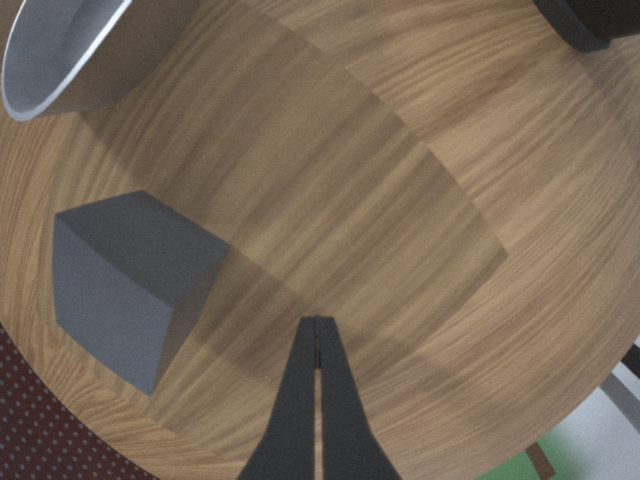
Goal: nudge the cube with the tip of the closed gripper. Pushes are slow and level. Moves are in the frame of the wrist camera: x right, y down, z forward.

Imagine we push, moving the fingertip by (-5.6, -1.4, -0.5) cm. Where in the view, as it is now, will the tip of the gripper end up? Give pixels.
(183, 288)

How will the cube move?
It slides along with almost no turn.

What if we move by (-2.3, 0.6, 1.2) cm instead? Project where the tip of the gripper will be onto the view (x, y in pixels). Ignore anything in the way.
(268, 326)
